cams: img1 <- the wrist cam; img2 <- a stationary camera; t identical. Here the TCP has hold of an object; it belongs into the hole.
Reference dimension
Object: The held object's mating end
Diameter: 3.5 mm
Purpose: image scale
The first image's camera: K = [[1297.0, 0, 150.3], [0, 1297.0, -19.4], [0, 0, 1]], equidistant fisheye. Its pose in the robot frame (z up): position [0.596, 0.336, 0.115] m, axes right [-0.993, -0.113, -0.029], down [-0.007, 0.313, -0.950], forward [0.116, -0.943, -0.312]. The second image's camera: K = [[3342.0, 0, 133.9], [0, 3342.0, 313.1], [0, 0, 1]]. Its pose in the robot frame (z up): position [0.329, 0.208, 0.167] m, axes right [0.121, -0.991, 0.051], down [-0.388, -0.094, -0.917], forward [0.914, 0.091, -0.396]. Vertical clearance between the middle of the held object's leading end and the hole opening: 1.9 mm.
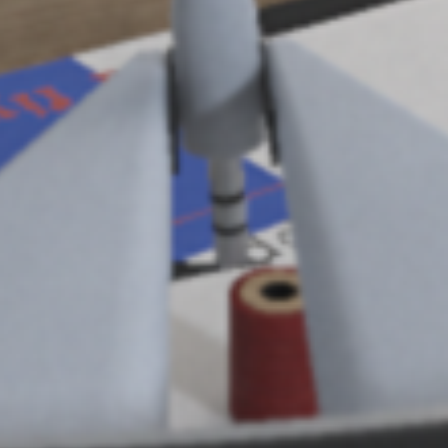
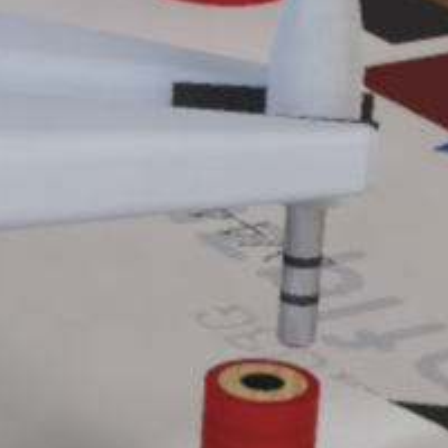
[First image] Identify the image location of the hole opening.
[279, 291]

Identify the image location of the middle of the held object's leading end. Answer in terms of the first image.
[232, 262]

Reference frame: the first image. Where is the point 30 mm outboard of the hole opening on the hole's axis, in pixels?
[282, 13]

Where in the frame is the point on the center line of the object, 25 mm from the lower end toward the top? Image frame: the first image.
[214, 36]

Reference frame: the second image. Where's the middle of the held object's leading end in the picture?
[295, 343]

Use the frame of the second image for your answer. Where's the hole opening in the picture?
[262, 382]

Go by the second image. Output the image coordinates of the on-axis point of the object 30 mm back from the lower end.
[320, 18]

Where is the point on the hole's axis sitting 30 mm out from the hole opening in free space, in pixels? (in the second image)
[285, 60]

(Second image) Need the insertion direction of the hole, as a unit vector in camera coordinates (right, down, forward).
[-0.05, 0.92, 0.40]

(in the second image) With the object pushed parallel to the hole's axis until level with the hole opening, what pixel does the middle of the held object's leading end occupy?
[294, 362]

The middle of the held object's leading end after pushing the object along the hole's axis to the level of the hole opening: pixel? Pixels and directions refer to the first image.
[232, 278]

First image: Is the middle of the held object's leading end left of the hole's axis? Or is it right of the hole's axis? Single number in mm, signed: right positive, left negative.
-4.8

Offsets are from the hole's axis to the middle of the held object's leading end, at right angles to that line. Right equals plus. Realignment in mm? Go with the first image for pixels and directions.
4.8 mm

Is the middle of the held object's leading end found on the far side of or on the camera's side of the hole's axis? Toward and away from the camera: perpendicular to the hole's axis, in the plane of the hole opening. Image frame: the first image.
far side

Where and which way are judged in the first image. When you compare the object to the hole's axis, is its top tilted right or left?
left

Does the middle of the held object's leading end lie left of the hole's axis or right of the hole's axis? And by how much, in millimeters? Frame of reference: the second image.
right, 2.7 mm

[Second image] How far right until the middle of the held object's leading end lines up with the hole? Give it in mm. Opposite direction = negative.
-2.7
